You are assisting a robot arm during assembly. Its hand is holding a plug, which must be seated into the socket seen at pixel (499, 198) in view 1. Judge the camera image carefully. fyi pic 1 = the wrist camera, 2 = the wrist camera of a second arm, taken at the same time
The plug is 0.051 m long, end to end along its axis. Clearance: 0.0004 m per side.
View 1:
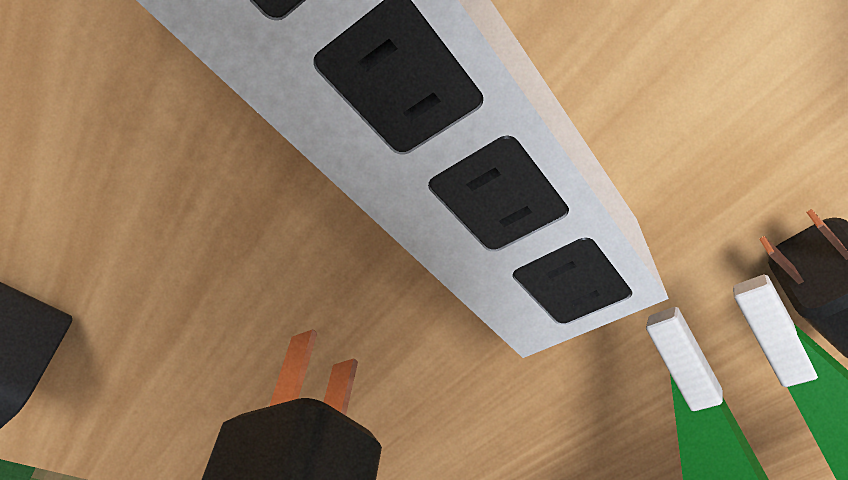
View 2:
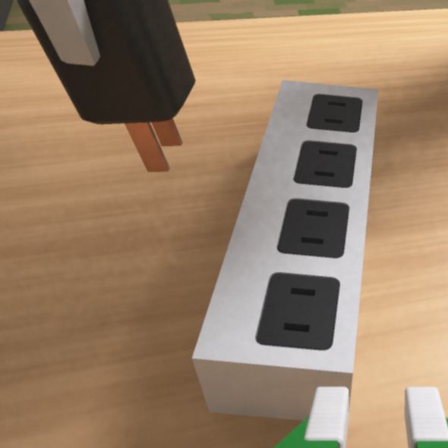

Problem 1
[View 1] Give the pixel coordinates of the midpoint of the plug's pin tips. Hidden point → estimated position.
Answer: (325, 348)
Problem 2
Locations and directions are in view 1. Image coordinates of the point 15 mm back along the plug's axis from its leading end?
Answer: (307, 413)
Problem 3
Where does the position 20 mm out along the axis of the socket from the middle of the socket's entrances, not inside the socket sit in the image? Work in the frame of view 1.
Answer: (510, 266)
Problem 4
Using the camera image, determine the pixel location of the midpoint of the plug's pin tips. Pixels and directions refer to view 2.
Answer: (166, 157)
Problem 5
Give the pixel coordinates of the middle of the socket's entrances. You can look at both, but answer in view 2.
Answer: (314, 226)
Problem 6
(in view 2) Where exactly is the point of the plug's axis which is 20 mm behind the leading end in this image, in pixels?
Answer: (139, 96)
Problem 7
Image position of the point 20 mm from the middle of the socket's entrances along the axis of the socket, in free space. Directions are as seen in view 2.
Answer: (314, 178)
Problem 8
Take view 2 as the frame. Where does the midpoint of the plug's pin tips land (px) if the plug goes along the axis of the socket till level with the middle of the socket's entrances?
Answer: (179, 208)
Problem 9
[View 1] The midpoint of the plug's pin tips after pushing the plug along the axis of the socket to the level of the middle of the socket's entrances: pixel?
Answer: (336, 278)
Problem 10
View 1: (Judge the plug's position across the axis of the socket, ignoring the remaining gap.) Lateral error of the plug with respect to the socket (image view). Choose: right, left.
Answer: Left
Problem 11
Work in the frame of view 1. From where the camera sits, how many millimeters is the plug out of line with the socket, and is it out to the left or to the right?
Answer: 36 mm, to the left
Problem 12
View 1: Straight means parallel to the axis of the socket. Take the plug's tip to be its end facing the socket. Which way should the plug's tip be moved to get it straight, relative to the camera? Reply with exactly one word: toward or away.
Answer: away
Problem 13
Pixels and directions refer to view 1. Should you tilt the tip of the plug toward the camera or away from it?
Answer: away
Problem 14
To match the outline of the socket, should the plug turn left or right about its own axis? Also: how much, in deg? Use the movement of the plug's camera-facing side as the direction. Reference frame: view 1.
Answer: 0 degrees
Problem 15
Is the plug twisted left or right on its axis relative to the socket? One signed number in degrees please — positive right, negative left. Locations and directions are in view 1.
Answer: 0
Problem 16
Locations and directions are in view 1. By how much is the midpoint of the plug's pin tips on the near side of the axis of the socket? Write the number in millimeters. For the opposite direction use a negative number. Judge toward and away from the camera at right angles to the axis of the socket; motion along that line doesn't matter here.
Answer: -26
